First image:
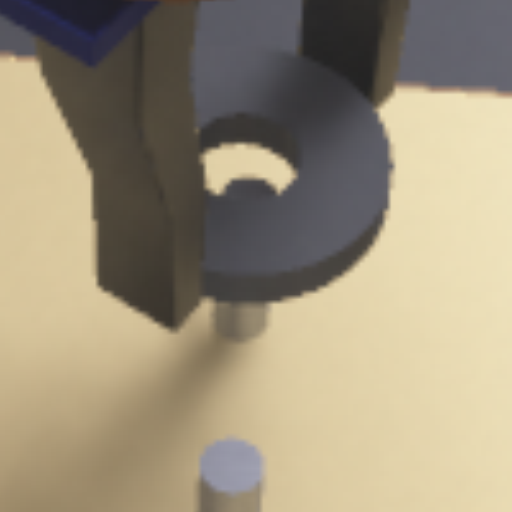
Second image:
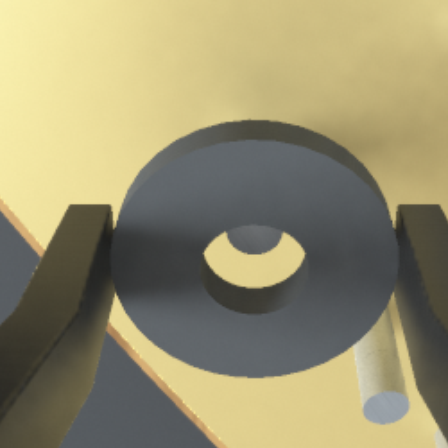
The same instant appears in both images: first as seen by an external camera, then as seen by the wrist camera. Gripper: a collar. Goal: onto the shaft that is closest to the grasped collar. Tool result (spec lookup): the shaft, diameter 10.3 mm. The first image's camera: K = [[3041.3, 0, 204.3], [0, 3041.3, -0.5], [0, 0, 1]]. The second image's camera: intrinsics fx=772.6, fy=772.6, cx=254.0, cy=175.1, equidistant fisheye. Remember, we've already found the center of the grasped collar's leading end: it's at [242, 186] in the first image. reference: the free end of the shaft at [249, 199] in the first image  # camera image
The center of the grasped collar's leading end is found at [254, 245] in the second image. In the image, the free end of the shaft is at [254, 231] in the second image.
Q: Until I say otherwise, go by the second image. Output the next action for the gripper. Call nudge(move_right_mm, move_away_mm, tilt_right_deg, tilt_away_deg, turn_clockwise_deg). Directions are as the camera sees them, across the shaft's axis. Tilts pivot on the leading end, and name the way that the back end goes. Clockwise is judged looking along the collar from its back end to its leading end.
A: nudge(0.0, -1.8, 0, 0, 0)
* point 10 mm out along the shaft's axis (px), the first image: [253, 161]
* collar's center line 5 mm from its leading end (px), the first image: [243, 168]
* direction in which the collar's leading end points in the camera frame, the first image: [-0.04, 0.68, 0.73]
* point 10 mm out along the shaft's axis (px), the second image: [254, 262]
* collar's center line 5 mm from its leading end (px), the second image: [254, 261]
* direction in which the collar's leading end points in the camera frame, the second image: [0.00, -0.47, 0.88]
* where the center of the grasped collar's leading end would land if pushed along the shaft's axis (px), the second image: [254, 239]
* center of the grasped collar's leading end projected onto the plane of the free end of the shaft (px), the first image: [241, 194]
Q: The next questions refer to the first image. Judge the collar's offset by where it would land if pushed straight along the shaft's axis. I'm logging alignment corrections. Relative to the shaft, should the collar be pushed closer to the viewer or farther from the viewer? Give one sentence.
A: It should be pushed closer to the viewer.
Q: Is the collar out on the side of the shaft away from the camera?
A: Yes
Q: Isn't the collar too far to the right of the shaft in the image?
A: No
